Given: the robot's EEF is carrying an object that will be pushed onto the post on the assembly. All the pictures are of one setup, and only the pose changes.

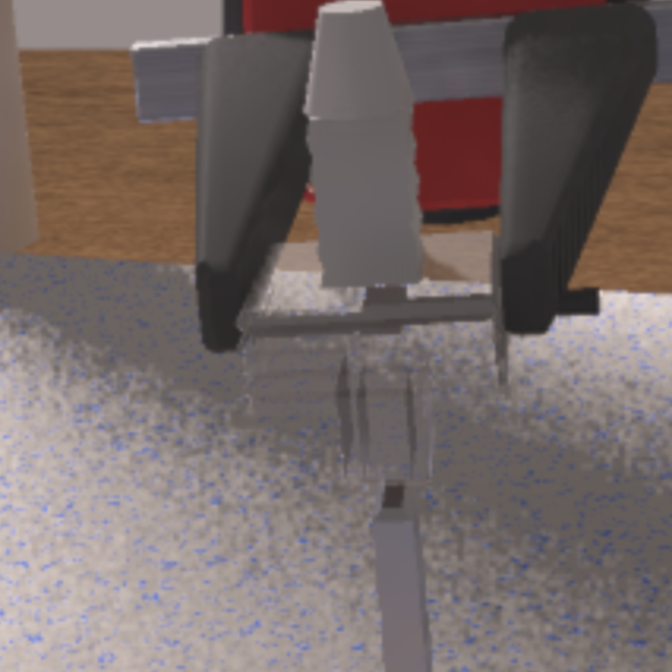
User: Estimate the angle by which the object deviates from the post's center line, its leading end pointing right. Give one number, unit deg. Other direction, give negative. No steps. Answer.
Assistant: 0
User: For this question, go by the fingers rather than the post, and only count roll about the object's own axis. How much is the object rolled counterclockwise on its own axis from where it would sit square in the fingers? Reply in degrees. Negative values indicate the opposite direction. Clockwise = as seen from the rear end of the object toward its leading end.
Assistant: 0
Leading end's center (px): (390, 460)

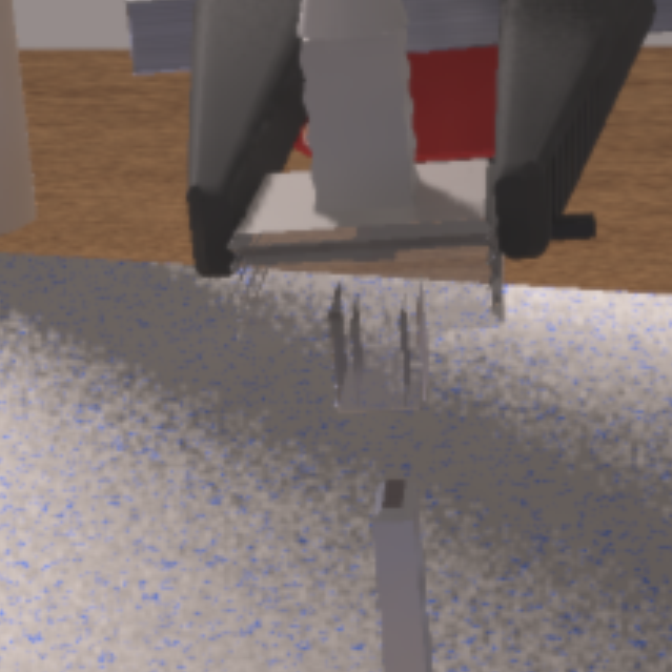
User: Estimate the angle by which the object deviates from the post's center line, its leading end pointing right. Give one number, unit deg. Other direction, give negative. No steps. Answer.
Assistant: 0
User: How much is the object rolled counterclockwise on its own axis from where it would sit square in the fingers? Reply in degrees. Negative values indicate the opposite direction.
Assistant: 0
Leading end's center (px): (384, 389)

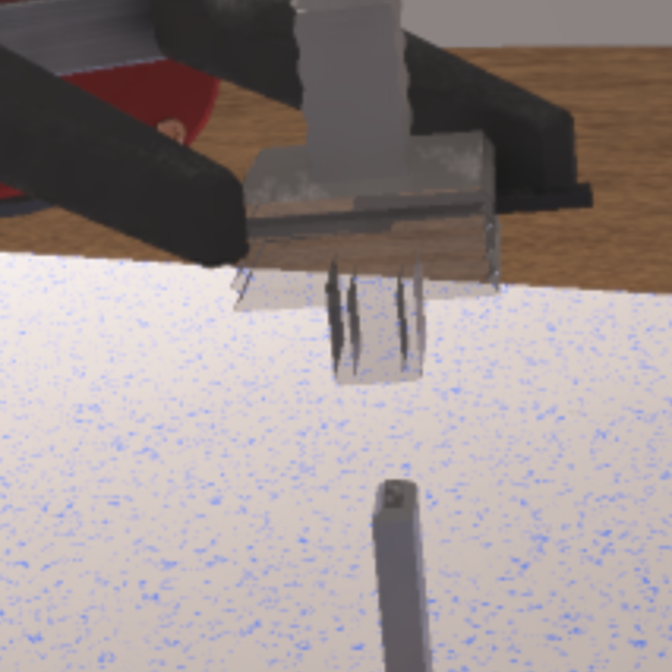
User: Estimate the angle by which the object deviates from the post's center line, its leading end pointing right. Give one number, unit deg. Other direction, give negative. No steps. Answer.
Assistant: 0
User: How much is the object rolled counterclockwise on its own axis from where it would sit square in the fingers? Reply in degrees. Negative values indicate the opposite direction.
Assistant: -27
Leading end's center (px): (382, 361)

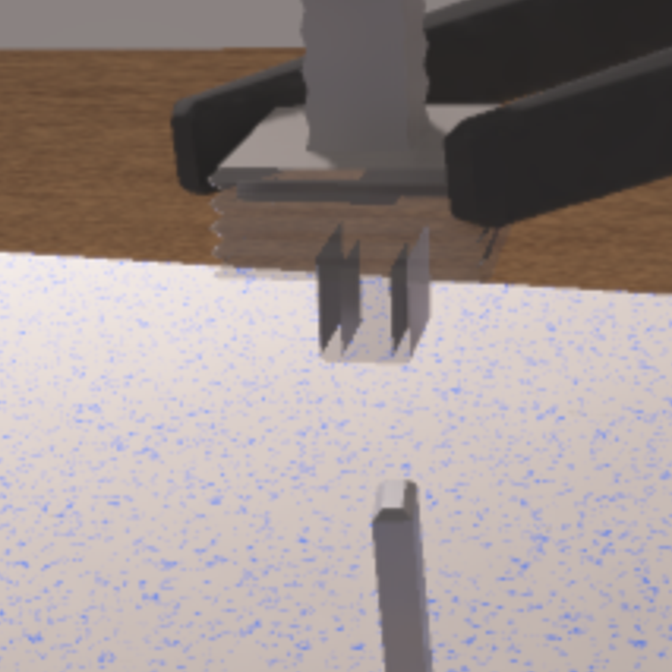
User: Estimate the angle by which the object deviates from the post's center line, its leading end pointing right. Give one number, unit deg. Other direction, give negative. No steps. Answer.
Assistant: -3
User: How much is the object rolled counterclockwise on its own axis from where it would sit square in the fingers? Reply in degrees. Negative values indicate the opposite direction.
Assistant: 32
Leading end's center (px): (377, 339)

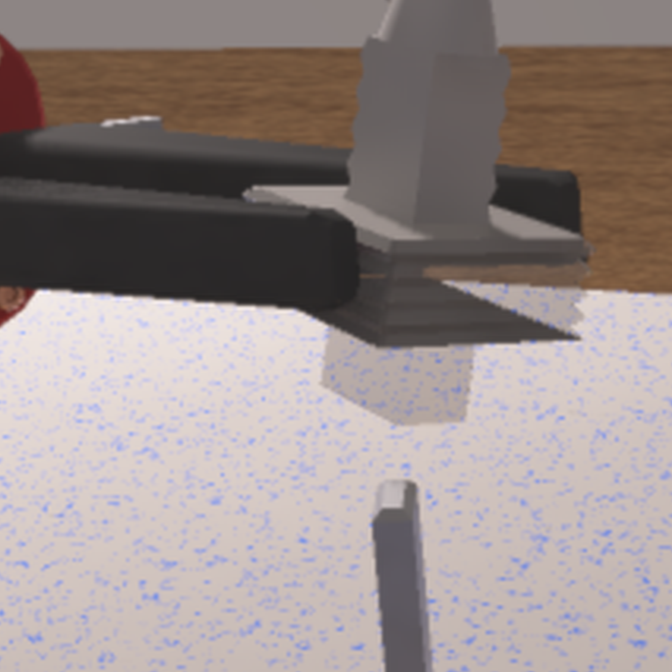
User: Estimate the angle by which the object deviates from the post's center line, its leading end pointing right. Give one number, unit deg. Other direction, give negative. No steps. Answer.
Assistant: -12
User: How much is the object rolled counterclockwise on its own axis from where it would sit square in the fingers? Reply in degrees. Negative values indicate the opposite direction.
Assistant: -3
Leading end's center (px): (391, 404)

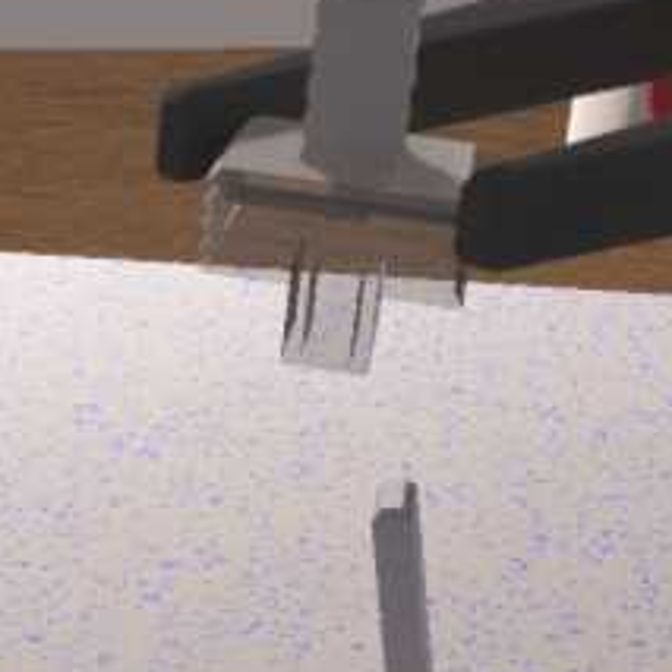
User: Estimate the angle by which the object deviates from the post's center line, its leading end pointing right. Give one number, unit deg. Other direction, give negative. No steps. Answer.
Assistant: -12
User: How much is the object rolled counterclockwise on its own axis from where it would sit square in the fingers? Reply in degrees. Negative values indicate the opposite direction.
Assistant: 28
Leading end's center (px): (329, 349)

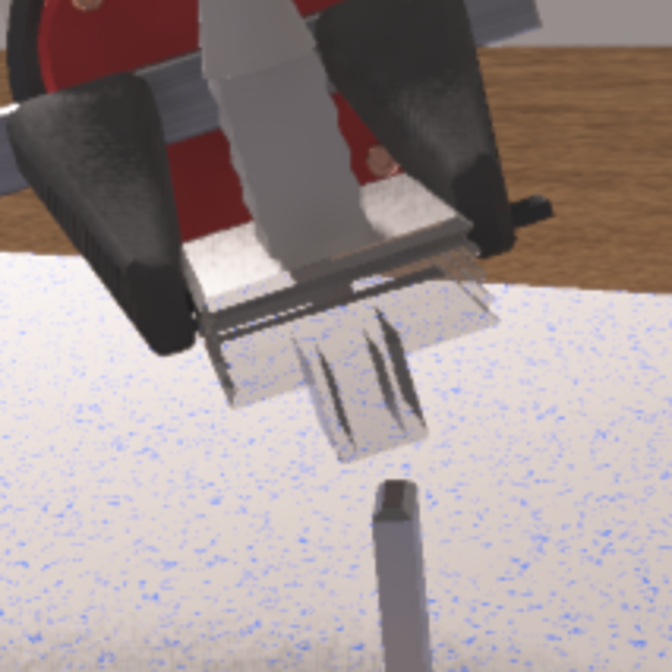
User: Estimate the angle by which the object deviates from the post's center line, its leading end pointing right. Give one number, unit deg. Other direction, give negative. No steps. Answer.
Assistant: 11
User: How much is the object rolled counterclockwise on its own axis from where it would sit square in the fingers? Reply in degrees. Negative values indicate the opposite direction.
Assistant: 3
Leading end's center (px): (372, 431)

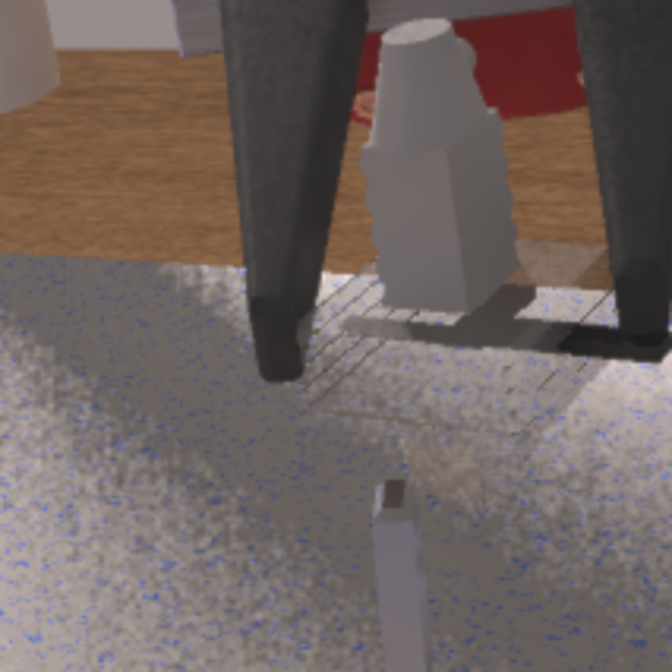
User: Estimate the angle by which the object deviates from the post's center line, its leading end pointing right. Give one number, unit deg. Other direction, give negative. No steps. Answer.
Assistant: 3
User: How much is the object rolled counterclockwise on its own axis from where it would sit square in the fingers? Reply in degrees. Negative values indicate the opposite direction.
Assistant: -26
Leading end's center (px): (477, 467)
